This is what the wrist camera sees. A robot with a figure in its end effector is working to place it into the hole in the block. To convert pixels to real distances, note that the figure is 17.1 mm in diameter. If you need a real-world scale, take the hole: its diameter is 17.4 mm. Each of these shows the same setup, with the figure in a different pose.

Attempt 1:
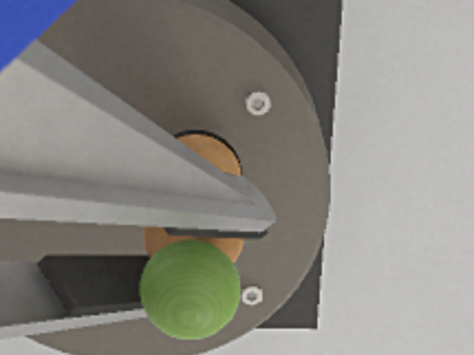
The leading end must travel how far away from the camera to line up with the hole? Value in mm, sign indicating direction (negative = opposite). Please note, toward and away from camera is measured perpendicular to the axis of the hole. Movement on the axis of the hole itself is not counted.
0.0

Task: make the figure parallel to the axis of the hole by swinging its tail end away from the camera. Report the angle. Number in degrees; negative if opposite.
0.2
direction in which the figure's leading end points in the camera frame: [-0.08, -0.51, 0.85]
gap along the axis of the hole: 1.7 mm

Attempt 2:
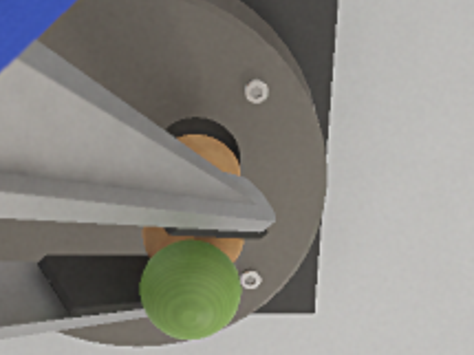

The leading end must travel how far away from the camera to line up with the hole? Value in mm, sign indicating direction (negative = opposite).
0.0

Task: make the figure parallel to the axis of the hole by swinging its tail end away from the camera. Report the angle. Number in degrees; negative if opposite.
0.0
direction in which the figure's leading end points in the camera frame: [-0.08, -0.52, 0.85]
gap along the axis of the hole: 8.3 mm

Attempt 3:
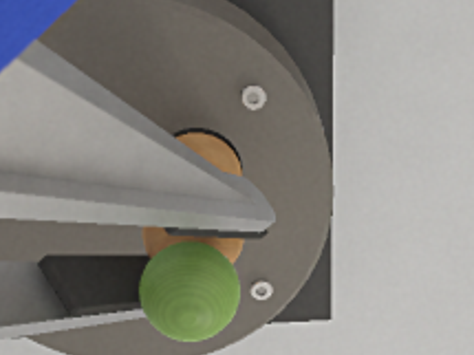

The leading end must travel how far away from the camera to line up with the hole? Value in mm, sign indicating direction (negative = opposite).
-0.1

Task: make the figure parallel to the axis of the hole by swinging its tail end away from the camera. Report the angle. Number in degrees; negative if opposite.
-0.6
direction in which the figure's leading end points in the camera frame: [-0.08, -0.53, 0.85]
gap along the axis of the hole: 1.6 mm

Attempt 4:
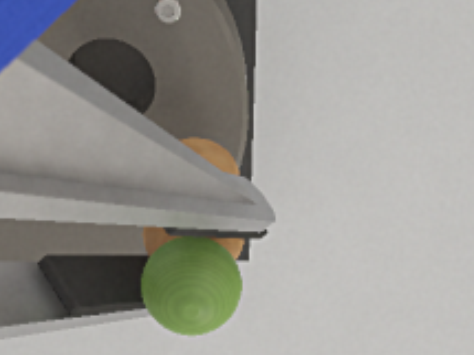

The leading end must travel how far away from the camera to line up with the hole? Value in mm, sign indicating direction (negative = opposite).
-11.7

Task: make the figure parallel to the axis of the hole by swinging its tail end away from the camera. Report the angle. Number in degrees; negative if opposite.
1.8
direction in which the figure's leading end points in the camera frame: [-0.09, -0.48, 0.87]
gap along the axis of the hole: 10.1 mm

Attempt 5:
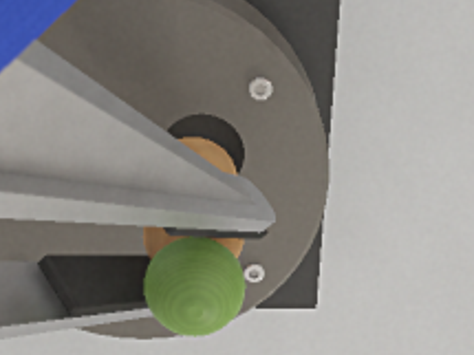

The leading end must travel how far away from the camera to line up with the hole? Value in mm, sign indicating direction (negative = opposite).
0.2

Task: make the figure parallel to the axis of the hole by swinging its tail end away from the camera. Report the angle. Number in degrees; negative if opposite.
1.8
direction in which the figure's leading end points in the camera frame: [-0.12, -0.49, 0.86]
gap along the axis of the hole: 12.7 mm

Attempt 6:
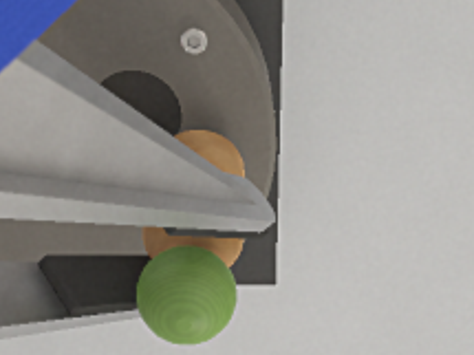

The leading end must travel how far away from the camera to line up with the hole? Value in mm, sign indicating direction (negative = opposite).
-7.7

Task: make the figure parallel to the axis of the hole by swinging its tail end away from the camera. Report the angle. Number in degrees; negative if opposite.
-2.6
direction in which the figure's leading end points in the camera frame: [-0.05, -0.56, 0.83]
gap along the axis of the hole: 3.3 mm

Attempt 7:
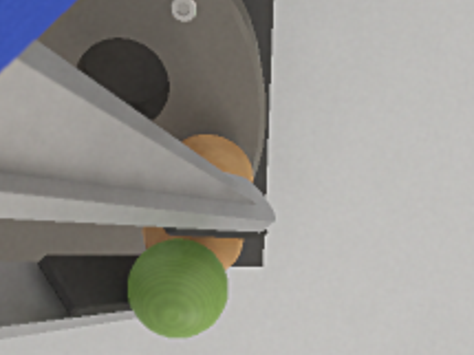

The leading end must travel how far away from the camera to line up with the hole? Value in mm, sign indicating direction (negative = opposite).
-14.3
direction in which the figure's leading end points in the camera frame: [0.02, -0.51, 0.86]
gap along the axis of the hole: 2.5 mm

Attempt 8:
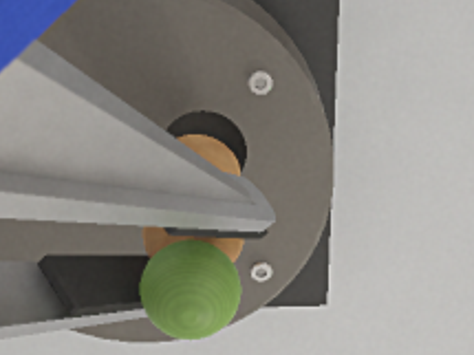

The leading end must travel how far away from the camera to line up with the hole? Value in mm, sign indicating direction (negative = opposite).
-1.2

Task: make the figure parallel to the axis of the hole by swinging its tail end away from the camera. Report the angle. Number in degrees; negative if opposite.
0.0
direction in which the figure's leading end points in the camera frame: [-0.08, -0.52, 0.85]
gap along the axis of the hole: 9.0 mm
